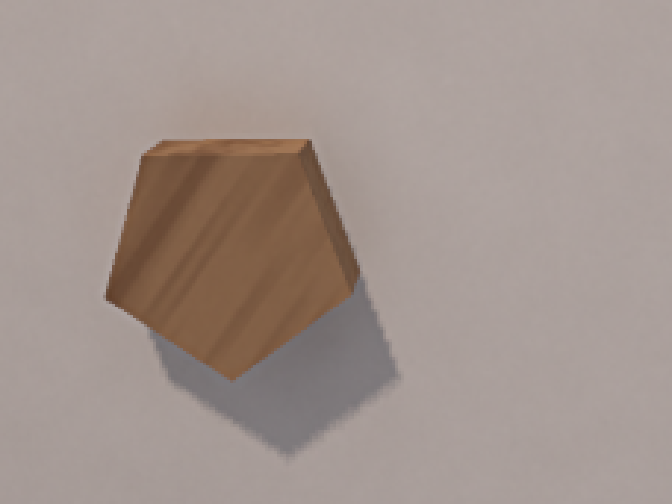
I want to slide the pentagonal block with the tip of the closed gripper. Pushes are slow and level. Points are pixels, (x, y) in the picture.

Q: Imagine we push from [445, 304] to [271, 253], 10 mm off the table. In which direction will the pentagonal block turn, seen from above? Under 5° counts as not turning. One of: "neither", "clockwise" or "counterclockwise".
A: neither
